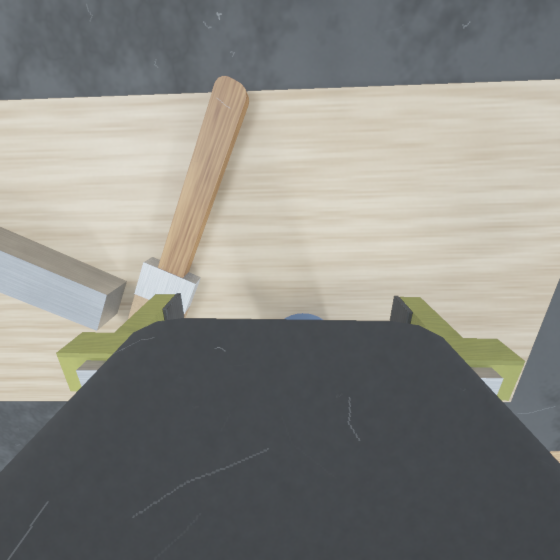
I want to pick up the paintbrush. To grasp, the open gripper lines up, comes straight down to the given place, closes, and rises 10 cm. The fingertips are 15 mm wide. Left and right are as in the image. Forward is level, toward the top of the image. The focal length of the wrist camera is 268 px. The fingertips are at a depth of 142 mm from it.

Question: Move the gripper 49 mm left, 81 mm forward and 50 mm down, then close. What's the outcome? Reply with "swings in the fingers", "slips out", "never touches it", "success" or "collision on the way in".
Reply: success

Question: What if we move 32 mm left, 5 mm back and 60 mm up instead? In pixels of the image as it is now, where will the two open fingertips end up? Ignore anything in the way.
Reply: (25, 398) and (354, 405)

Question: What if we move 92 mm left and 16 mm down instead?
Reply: (41, 290) and (224, 292)

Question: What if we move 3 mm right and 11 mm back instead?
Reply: (190, 322) and (393, 325)
